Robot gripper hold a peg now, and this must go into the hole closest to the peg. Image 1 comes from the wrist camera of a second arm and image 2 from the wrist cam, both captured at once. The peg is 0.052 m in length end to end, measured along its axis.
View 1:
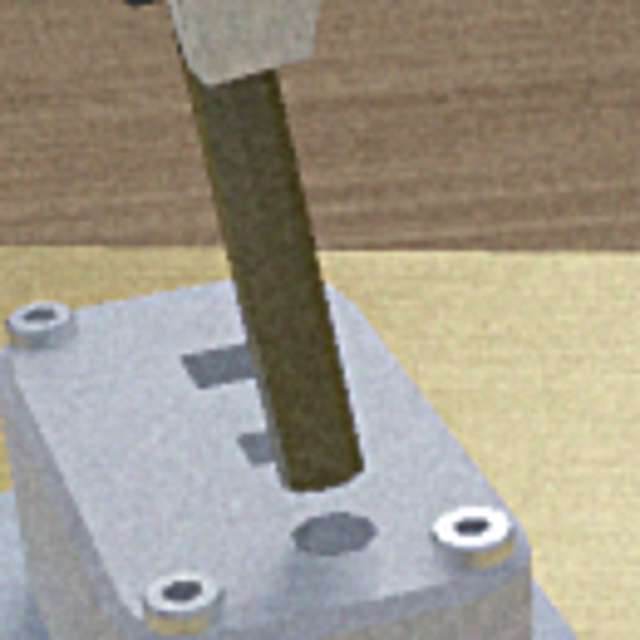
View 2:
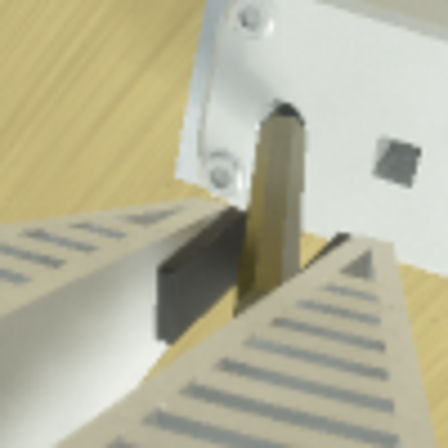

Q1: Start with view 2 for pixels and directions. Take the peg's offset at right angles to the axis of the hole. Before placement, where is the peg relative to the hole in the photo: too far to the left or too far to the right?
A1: It's too far to the right.
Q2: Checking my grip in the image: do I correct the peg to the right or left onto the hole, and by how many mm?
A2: Left, 1 mm
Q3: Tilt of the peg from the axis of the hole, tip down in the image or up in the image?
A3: Up
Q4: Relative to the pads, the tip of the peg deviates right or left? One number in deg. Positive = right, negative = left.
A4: -19
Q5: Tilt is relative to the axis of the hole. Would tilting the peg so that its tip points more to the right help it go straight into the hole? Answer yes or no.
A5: yes
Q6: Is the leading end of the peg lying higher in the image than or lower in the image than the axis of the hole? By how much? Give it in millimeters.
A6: 0 mm
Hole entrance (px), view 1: (334, 533)
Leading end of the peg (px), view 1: (324, 482)
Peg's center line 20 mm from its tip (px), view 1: (268, 238)
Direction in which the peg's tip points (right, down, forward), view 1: [0.21, 0.94, 0.29]
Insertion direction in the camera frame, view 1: [0.06, 0.85, 0.53]
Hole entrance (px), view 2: (281, 125)
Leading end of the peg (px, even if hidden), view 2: (282, 137)
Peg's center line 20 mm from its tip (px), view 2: (276, 196)
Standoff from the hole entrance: 4 mm
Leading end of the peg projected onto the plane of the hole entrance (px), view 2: (291, 127)
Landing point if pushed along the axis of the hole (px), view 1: (328, 525)
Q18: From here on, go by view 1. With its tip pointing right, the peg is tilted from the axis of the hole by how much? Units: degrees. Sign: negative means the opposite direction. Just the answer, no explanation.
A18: +7
